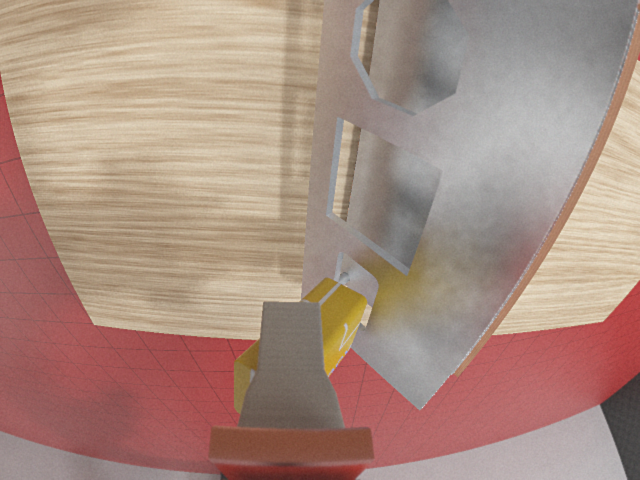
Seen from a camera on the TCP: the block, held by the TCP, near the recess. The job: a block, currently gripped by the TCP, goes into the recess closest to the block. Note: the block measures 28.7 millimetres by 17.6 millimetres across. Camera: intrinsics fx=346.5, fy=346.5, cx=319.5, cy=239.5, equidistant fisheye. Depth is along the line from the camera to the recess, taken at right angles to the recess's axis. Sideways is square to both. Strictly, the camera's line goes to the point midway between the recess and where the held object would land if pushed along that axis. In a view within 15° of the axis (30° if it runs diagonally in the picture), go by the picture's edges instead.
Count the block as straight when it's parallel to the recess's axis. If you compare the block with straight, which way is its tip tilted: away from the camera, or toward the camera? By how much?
Away from the camera, 17 degrees
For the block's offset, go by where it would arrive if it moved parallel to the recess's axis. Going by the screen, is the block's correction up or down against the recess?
The correction is up on the screen.
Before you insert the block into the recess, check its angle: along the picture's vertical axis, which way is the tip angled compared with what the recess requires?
Up
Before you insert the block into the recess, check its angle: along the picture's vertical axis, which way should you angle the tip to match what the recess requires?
Down
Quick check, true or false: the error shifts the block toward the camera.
False
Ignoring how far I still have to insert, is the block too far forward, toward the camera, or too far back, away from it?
It's too far back.
